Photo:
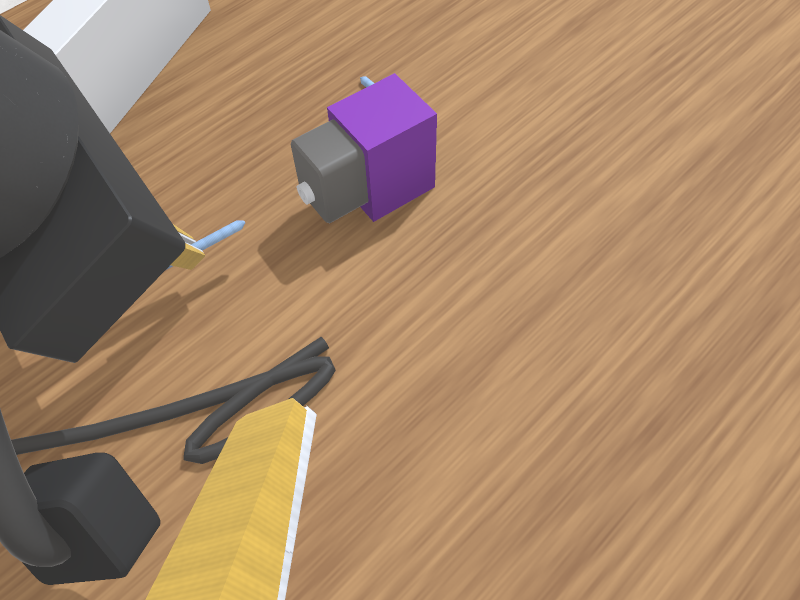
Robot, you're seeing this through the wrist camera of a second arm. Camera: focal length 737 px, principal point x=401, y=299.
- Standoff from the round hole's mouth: 29.6 mm
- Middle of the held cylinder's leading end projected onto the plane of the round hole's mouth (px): x=301, y=191
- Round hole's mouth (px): x=302, y=195
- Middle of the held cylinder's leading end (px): x=244, y=221
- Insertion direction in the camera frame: [0.82, -0.50, 0.29]
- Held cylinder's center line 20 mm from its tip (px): x=205, y=243
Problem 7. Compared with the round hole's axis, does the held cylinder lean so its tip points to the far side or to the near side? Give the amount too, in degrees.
0°
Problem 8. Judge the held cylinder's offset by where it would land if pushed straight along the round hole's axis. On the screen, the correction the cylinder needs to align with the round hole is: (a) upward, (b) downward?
(b) downward
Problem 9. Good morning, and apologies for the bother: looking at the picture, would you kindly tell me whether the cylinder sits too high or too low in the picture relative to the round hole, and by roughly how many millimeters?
Too high, by 1.5 mm
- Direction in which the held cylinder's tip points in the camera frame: [0.82, -0.50, 0.29]
